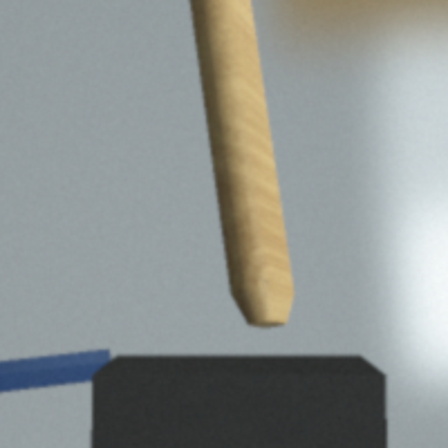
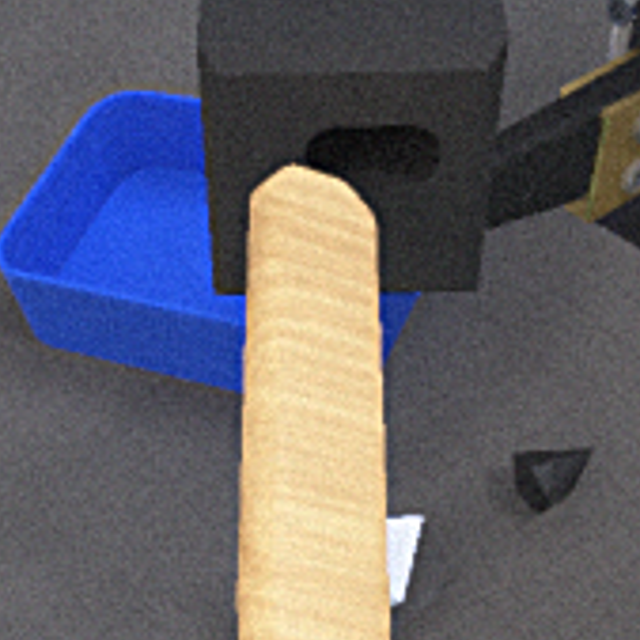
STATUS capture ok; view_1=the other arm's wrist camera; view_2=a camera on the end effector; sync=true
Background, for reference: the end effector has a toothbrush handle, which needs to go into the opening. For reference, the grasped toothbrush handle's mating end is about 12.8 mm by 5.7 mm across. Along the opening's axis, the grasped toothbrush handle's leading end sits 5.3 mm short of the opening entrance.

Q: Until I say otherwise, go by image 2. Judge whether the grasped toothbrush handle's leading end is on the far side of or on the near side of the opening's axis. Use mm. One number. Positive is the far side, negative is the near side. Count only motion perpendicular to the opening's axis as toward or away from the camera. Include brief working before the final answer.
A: Image 2: leading end at (313, 186), opening at (372, 156)
Image 1: leading end at (267, 324), opening at (268, 362)
Let g be the gap along the axis, d the offset away from image 2's camera, and s the offset to the right in image 2
s ≈ -6.0 mm
In image 2 it looks 2.2 mm out along the axis: 0.54 g + 0.84 d + 0.03 s = 2.2
In image 1 it looks 4.8 mm out along the axis: 1.0 g + 0.01 d + 0.07 s = 4.8
Solving: g = 5.2 mm, d = -0.5 mm
Answer: -0.5
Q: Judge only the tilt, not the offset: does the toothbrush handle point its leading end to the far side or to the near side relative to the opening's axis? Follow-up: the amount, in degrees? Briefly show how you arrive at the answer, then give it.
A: Leading end at (313, 186)
30 mm back along its center line: (314, 428)
If it were straight, that would be at (316, 395)
The difference has a component of 35.0 px to the far side
At about 8.64 px/mm, that's 35.0 / 8.64 = 4.1 mm
Its back end leans asin(4.1 / 30) = 8° that way, so its leading end points to the near side
Answer: near side, 8°
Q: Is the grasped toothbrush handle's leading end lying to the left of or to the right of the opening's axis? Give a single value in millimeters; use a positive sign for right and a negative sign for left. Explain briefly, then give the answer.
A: Leading end at (313, 186), opening at (372, 156)
Gap along the axis ≈ 5.3 mm
Pushed straight in, it lands at (312, 155)
Its miss has a component of 59.4 px left
Scale that way ≈ 9.97 px/mm
Offset = 59.4 / 9.97 = 6.0 mm
Answer: -6.0
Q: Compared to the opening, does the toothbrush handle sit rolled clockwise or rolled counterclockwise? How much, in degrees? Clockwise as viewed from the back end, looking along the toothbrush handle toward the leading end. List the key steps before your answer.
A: Across its leading end, its midline runs from (277, 174) to (348, 197)
Matched to the opening, that would run from (274, 186) to (352, 185)
So it's rolled about 24° clockwise
Answer: clockwise, 24°
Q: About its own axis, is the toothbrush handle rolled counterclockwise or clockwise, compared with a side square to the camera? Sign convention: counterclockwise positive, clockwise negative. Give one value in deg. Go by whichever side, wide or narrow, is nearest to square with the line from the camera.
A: -24
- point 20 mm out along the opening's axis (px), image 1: (267, 198)
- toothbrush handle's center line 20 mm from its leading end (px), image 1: (246, 173)
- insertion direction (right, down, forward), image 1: [0.00, 0.99, -0.11]
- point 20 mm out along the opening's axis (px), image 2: (380, 282)
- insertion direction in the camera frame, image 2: [0.02, -0.78, 0.63]
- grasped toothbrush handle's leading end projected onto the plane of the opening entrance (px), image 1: (268, 366)
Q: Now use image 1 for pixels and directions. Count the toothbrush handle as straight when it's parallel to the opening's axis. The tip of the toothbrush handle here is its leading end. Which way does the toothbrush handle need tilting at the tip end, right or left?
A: Left
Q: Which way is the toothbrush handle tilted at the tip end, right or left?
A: Right
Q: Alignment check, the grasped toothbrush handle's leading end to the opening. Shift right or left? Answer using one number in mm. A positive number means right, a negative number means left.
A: 0.1
